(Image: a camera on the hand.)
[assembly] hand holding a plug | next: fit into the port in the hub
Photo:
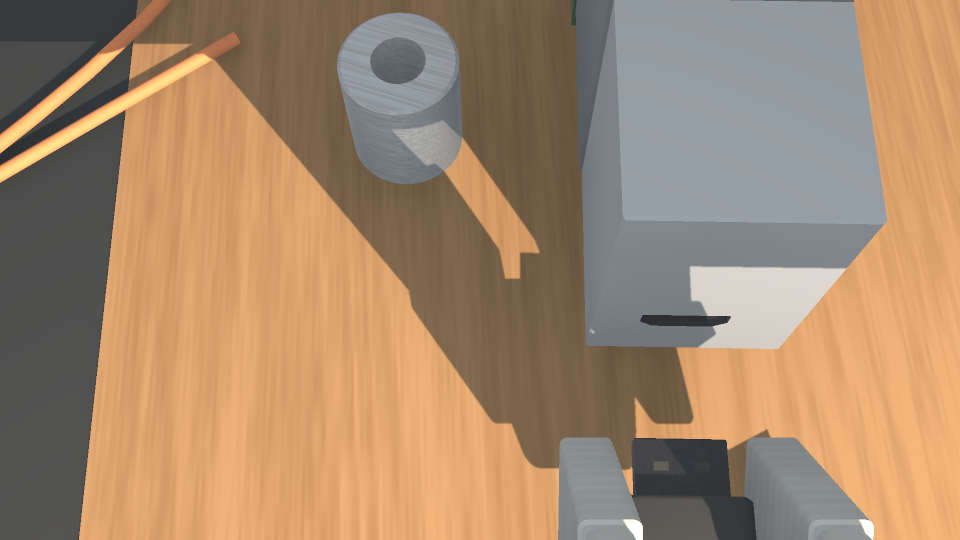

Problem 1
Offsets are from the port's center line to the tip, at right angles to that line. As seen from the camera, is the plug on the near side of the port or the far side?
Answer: near
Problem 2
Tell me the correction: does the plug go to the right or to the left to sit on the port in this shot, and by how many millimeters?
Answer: To the right, 2.2 millimeters
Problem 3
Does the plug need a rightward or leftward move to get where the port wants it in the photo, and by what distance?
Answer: Rightward, 2.2 mm
